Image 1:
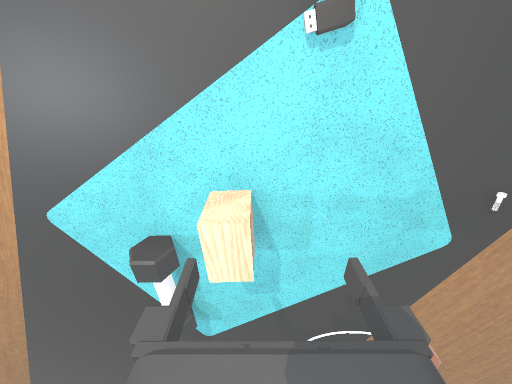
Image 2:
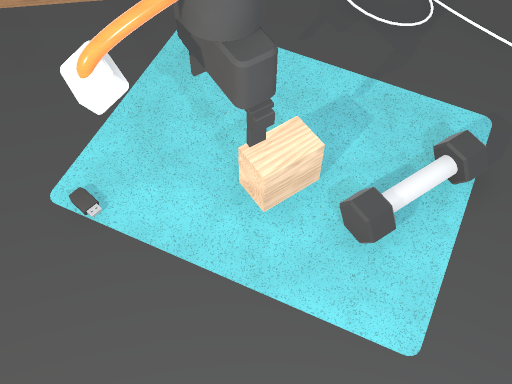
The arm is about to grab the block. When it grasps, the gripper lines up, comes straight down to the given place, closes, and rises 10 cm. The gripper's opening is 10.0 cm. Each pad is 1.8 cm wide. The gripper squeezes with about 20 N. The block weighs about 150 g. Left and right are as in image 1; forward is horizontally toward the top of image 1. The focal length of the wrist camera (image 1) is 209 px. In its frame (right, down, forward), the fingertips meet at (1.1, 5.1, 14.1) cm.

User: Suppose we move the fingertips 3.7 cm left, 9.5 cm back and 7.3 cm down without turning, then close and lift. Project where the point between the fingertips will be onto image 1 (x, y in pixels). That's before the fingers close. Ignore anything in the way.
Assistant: (234, 276)

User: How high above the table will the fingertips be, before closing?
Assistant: 4.5 cm

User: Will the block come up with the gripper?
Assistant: No.

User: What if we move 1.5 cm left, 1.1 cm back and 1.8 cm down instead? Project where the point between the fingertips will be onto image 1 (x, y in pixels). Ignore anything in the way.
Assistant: (250, 258)

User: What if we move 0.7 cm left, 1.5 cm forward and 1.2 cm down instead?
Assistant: (261, 238)
